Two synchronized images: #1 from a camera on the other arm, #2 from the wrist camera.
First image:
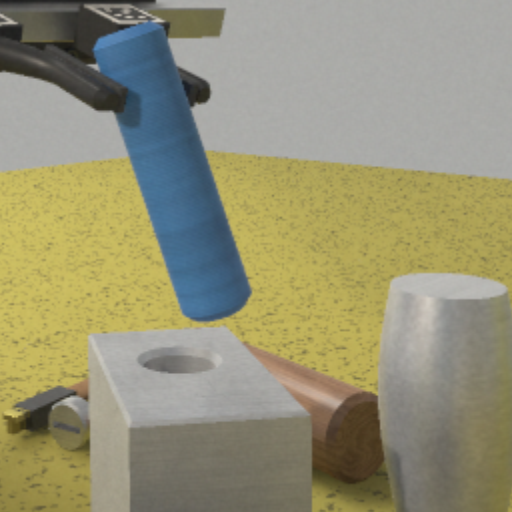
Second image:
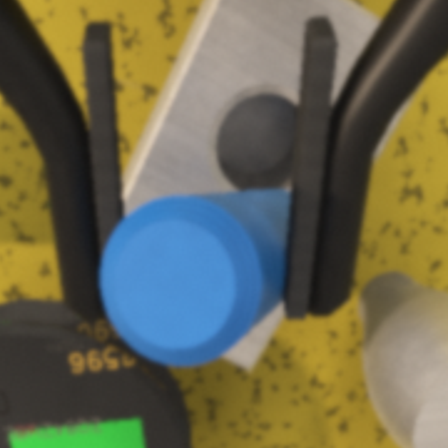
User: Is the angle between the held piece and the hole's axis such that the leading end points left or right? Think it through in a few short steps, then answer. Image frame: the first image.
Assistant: Leading end at [219, 310]
50 mm back along its center line: [145, 89]
If it were straight, that would be at [216, 76]
The difference has a component of 71.2 px left
At about 4.74 px/mm, that's 71.2 / 4.74 = 15.0 mm
Its rear end leans asin(15.0 / 50) = 17° that way, so its leading end points right
So: right

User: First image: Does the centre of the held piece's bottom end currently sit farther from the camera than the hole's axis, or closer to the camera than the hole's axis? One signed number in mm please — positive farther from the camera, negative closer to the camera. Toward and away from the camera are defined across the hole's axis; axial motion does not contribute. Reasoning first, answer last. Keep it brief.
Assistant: Leading end at [219, 310], hole at [179, 359]
Gap along the axis ≈ 13.4 mm
Pushed straight in, it lands at [220, 372]
Its miss has a component of 12.0 px closer to the camera
Scale that way ≈ 1.46 px/mm
Offset = 12.0 / 1.46 = 8.2 mm
So: -8.2

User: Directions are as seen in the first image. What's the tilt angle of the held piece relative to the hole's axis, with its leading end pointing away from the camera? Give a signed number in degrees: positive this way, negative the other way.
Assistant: 3

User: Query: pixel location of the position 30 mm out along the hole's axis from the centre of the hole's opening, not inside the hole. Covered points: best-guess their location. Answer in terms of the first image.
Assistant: [177, 226]

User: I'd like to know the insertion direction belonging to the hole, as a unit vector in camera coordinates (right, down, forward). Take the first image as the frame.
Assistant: [0.02, 1.00, 0.05]

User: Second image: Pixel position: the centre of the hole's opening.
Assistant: [264, 147]

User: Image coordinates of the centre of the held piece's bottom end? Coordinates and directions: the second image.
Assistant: [276, 241]

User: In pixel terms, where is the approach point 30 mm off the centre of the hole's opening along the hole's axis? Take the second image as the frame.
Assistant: [284, 180]

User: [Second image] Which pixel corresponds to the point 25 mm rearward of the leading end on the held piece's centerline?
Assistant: [248, 253]

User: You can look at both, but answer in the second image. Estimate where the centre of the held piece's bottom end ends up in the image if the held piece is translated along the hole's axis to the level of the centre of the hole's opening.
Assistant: [268, 222]

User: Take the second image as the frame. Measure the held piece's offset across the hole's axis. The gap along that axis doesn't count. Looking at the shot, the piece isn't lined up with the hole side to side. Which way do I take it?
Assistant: Left

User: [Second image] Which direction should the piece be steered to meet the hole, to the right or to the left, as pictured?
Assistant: It should be steered to the left.
